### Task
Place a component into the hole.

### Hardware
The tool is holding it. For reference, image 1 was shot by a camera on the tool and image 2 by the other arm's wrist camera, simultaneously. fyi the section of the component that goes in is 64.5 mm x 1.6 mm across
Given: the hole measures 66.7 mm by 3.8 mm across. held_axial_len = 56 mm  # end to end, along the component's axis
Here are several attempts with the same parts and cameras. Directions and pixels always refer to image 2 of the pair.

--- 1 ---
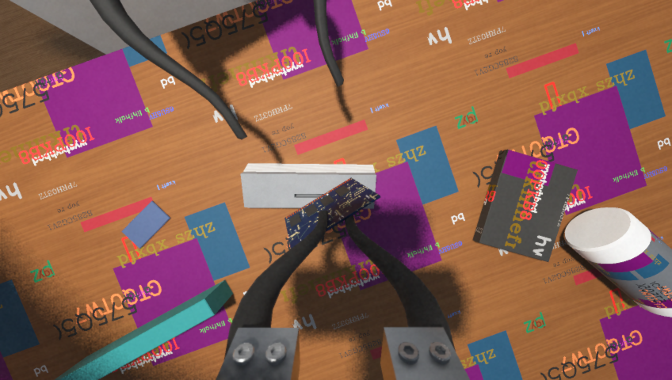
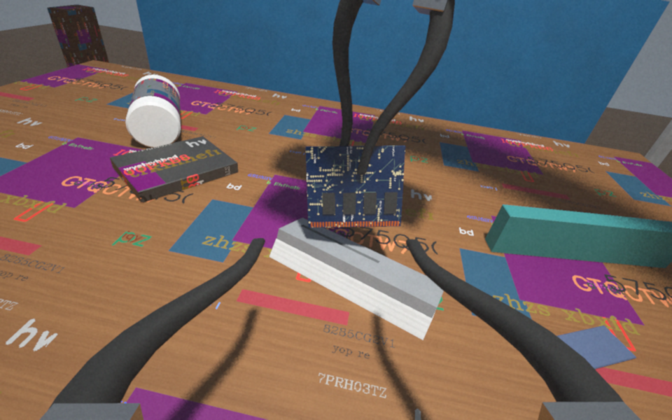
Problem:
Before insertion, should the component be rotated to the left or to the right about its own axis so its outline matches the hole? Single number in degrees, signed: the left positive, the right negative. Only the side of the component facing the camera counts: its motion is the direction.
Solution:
+28.5

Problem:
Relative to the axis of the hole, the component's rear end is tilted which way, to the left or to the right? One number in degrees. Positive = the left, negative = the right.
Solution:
+14.9

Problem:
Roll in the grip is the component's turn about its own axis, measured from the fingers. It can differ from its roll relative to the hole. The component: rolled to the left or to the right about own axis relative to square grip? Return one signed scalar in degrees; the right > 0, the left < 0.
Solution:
+28.9

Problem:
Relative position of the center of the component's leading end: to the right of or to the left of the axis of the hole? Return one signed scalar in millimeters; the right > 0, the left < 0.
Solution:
+8

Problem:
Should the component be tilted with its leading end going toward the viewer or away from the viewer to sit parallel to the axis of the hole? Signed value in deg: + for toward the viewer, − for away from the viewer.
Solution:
-1.6

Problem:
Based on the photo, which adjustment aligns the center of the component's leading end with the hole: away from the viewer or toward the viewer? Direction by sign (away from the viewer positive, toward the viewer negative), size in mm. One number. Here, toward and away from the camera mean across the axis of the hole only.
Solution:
+8
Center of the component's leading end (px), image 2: [354, 226]
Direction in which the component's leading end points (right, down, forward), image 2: [0.00, 0.95, 0.32]

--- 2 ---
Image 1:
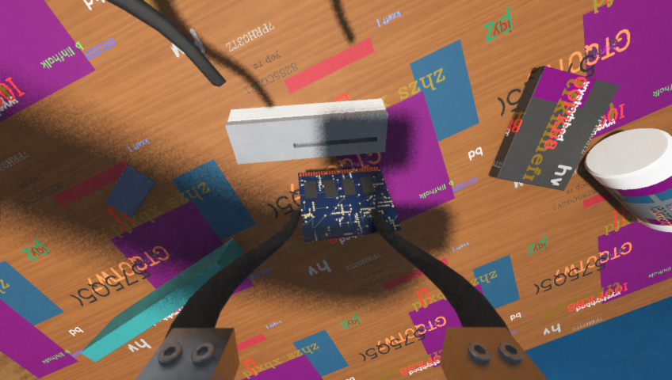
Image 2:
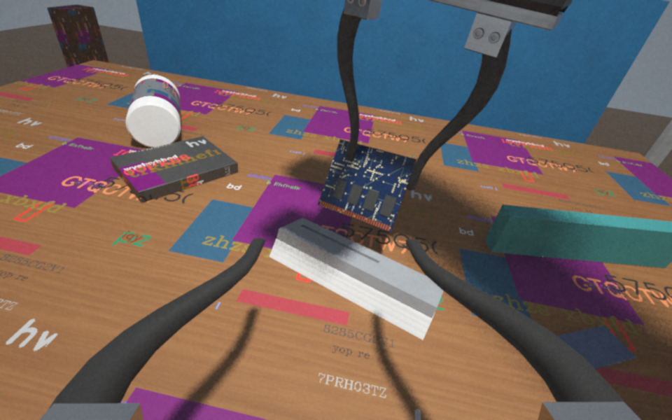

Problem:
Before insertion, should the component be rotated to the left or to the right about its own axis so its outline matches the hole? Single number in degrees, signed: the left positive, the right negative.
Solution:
-4.4

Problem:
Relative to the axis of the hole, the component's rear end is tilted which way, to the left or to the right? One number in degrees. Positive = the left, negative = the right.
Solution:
-3.0

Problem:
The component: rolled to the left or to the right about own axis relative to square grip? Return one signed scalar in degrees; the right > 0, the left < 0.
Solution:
-2.8

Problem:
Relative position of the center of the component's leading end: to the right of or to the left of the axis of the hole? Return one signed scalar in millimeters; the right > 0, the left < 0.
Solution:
+5

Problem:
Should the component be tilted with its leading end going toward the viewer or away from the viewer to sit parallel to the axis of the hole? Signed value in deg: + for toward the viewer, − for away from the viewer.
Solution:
-19.0

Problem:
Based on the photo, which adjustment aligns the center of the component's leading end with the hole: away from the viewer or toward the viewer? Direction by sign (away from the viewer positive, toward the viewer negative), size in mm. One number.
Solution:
-16
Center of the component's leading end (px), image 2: [352, 217]
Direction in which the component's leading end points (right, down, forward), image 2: [-0.33, 0.94, 0.05]

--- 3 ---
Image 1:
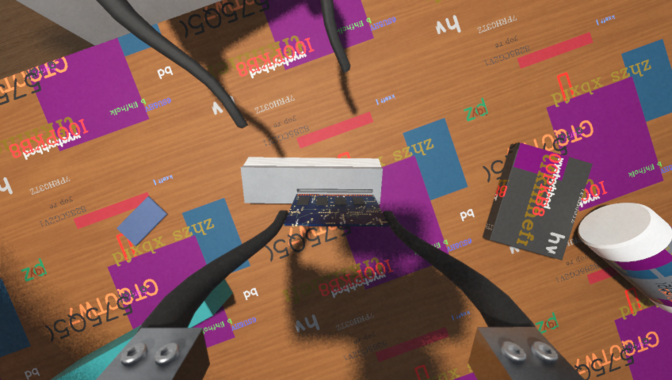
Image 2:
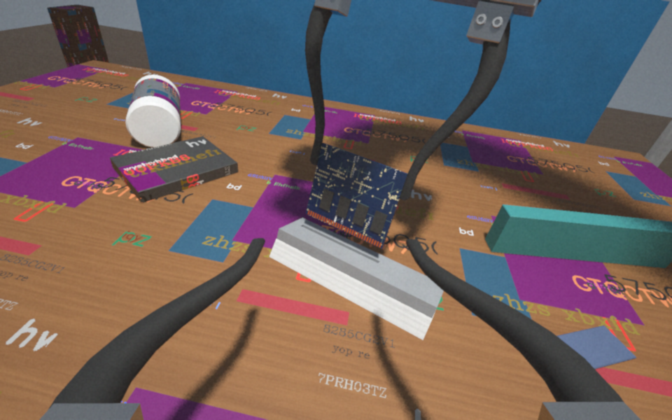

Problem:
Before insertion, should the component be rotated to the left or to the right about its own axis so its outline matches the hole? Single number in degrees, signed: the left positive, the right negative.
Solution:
0.0

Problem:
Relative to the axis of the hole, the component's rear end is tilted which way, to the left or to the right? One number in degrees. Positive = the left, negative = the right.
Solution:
0.0

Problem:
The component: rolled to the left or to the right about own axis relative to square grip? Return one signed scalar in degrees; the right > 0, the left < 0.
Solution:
0.0

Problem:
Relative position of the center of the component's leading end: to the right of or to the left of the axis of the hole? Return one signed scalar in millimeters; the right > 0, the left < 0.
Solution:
0

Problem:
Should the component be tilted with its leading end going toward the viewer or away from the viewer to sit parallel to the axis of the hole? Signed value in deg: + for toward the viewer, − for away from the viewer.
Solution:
0.0

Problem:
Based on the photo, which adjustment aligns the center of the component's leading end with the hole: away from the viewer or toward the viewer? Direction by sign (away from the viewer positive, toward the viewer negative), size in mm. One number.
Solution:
0
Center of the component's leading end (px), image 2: [342, 230]
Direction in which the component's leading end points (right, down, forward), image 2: [-0.25, 0.90, 0.37]

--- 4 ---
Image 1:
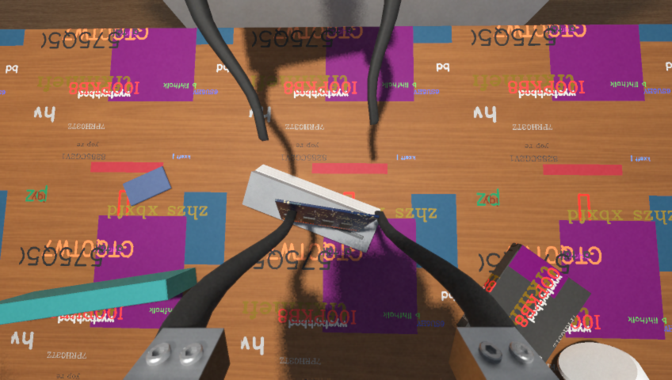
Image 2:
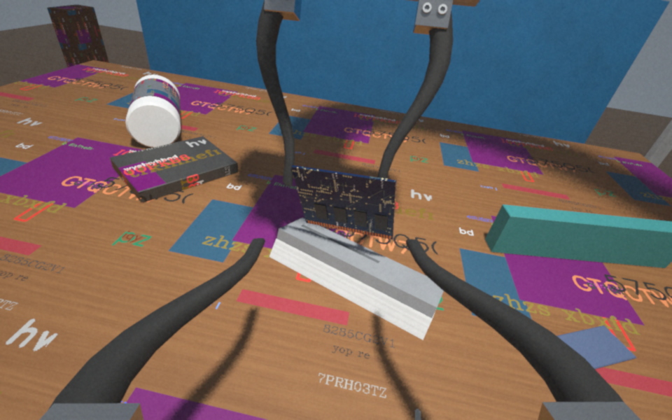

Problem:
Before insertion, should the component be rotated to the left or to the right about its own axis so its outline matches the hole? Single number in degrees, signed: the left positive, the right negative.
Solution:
+12.3

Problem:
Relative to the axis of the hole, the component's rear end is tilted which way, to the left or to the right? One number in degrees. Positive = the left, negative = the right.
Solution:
+14.1

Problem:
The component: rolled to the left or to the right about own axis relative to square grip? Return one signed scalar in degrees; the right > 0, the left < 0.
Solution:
-7.1

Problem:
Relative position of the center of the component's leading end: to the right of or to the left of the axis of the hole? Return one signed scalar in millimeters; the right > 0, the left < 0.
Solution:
+4

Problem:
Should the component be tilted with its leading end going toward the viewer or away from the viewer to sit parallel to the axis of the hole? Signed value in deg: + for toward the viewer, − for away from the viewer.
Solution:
+30.3

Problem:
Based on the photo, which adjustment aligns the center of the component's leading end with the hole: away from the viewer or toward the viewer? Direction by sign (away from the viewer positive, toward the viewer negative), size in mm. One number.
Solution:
+5
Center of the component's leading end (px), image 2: [348, 230]
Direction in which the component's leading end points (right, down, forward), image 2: [0.10, 0.65, 0.75]
